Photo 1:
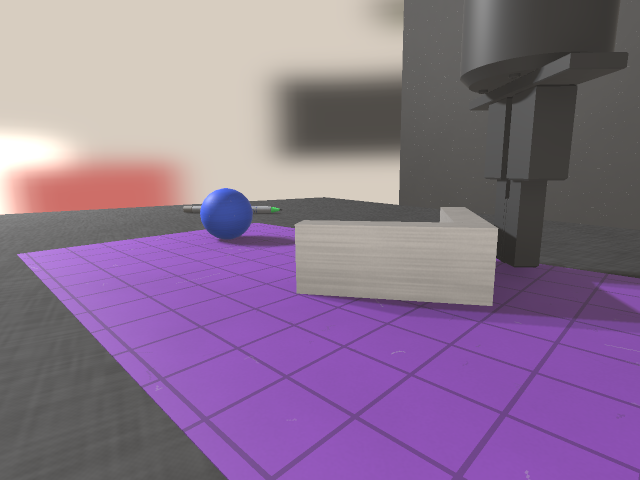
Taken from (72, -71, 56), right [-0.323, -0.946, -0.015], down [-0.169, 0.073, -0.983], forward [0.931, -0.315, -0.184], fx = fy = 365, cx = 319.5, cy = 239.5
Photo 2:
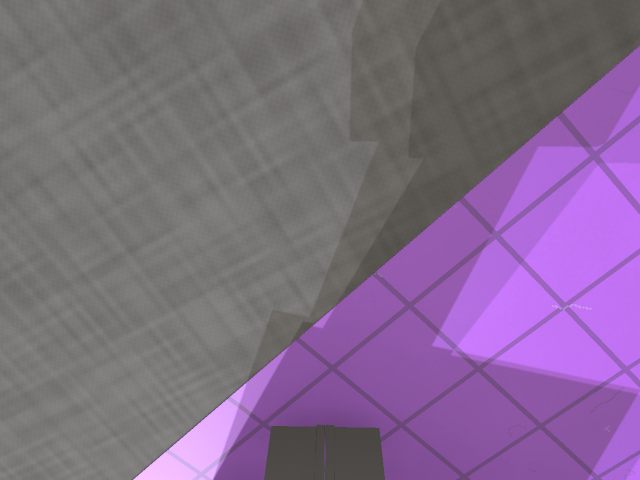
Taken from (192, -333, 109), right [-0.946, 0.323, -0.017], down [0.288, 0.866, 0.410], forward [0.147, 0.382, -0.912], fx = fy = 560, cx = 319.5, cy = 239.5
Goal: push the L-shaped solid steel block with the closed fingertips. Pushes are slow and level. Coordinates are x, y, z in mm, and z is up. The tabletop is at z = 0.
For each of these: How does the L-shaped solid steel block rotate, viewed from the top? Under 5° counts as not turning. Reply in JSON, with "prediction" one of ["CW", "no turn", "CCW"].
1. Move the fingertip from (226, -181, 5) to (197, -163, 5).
{"prediction": "no turn"}
